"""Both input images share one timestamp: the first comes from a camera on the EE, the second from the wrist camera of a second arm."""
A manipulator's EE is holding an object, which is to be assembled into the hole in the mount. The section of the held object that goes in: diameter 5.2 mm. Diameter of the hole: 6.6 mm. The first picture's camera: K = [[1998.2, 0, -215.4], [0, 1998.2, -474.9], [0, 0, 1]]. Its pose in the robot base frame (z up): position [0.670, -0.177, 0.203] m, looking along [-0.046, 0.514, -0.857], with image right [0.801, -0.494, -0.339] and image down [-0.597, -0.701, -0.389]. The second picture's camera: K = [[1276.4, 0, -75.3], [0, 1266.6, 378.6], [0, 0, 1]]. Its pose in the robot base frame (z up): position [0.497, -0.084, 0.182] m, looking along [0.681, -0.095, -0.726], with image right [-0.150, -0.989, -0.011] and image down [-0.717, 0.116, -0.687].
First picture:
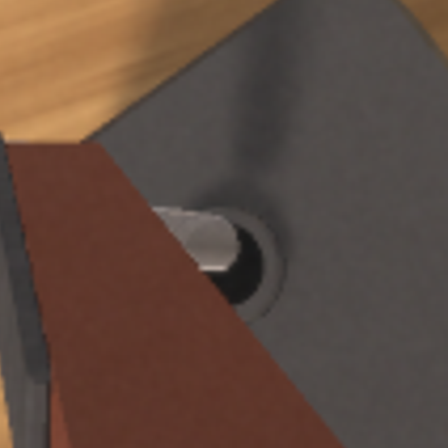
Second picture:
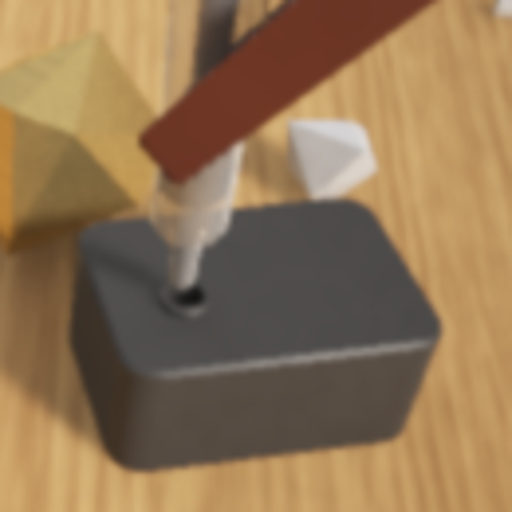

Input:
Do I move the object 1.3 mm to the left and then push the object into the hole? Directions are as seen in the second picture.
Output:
No. That move goes the wrong way. Tilt the object's tail end 20 degrees away from the viewer, pivoting on its tip. Shift the object 1.3 mm to the right. Then guide it straight in.
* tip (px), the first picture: (214, 242)
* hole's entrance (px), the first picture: (223, 263)
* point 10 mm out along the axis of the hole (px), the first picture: (203, 253)
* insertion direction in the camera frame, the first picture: [0.34, 0.39, 0.86]
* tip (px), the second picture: (181, 278)
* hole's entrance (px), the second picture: (185, 294)
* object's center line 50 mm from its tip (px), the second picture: (204, 110)
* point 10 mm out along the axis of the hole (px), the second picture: (193, 252)
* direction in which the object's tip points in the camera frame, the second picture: [0.12, 0.40, 0.91]
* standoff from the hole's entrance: 3.5 mm
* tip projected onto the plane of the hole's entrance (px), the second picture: (178, 292)
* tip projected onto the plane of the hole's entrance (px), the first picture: (221, 246)
